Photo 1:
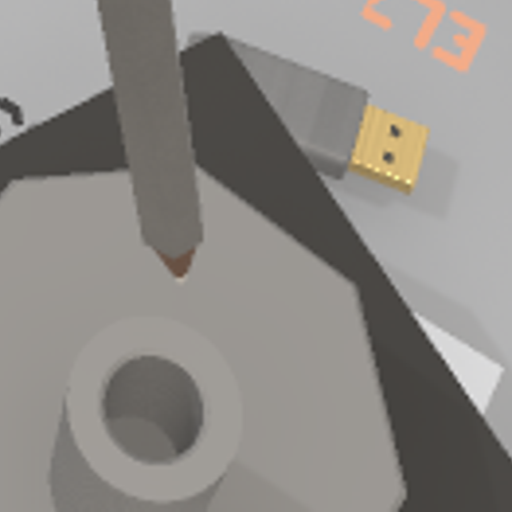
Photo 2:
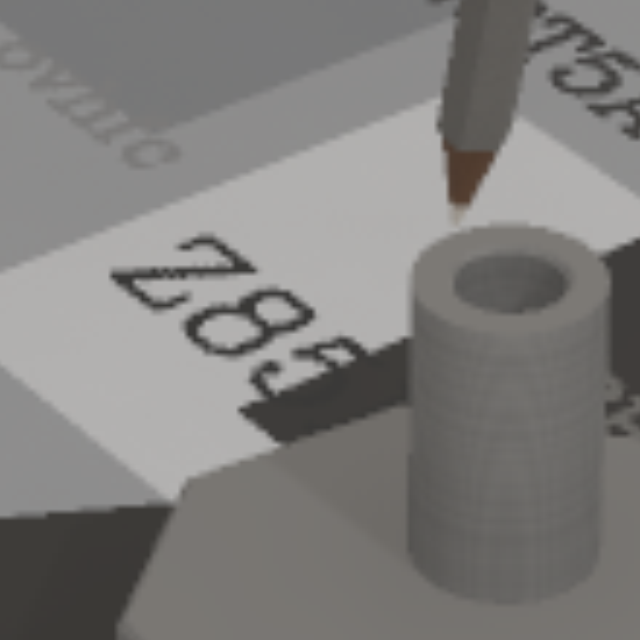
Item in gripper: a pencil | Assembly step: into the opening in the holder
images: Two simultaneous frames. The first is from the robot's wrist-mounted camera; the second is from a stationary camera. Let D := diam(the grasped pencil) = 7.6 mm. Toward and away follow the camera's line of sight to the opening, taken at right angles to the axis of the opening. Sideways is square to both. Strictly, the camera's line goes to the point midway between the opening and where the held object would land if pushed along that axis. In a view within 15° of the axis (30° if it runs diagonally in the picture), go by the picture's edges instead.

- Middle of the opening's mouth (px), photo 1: [154, 405]
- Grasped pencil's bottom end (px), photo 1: [181, 280]
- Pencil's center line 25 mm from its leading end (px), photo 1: [162, 169]
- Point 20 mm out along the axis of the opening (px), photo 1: [173, 351]
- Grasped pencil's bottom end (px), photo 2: [455, 223]
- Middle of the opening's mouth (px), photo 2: [510, 278]
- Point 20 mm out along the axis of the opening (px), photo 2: [513, 110]
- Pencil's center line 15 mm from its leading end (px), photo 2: [477, 111]
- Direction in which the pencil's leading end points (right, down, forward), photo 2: [-0.12, 0.67, 0.73]
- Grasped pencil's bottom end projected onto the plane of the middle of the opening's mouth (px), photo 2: [454, 326]
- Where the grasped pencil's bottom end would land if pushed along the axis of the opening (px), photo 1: [169, 316]

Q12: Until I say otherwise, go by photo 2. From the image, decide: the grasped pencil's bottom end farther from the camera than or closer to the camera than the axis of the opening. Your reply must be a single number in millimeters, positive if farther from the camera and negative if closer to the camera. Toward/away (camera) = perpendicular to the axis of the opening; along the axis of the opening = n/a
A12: -8.9

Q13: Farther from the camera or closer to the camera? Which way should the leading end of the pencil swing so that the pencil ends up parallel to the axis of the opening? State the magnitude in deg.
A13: 10 deg closer

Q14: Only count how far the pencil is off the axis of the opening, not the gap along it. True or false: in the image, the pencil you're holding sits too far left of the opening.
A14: True

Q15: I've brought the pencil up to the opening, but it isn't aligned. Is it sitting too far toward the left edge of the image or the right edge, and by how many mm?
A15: The left edge, 5.6 mm

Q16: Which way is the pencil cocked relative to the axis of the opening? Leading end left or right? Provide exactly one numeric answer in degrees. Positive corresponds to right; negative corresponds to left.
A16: -8

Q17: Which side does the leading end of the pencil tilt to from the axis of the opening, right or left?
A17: Left

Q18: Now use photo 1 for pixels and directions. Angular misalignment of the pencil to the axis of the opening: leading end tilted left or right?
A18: Right

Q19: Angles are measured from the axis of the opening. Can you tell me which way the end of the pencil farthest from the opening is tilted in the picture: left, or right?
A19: Left
